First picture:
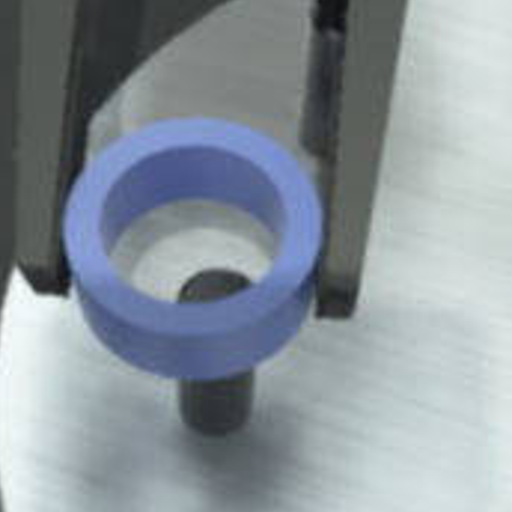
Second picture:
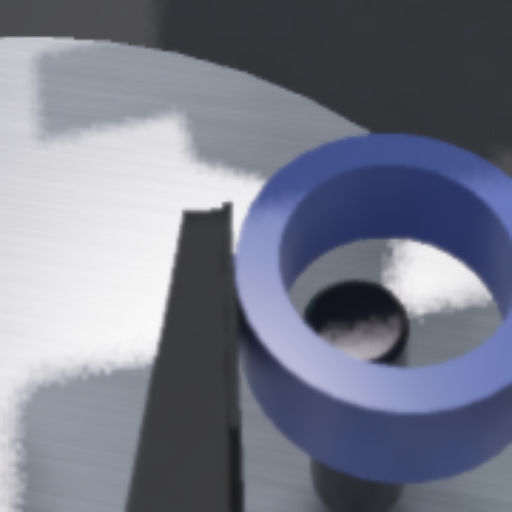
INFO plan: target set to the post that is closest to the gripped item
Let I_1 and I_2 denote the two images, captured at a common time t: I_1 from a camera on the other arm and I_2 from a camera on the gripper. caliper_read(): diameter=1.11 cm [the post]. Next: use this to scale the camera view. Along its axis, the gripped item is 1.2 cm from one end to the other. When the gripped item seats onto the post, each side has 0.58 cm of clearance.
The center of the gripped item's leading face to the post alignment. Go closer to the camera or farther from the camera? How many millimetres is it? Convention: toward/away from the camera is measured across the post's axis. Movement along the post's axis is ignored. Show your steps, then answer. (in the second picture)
The second picture: bottom at (391, 332), post at (355, 319)
The first picture: bottom at (195, 273), post at (219, 301)
Let g be the gap along the axis, d the offset away from the second picture's camera, and s the offset to the right in the second picture
s ≈ 3.7 mm
In the second picture it looks -1.2 mm out along the axis: 0.56 g + 0.83 d - 0.02 s = -1.2
In the first picture it looks 3.5 mm out along the axis: 0.5 g - 0.85 d + 0.16 s = 3.5
Solving: g = 1.6 mm, d = -2.5 mm
Answer: farther, 2.5 mm
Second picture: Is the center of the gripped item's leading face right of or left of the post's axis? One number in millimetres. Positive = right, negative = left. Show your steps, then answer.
Bottom at (391, 332), post at (355, 319)
Gap along the axis ≈ 1.6 mm
Pushed straight on, it lands at (391, 342)
Its miss has a component of 36.1 px right
Scale that way ≈ 9.89 px/mm
Offset = 36.1 / 9.89 = 3.7 mm
Answer: 3.7
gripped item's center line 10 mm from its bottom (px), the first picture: (193, 230)
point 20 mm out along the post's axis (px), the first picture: (223, 214)
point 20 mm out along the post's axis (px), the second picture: (353, 192)
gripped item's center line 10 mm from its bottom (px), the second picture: (396, 270)
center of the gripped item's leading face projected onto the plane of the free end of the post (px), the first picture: (195, 279)
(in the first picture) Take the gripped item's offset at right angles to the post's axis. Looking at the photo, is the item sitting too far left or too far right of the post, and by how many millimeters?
Too far left, 3.1 mm
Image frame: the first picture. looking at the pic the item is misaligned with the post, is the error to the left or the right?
to the left
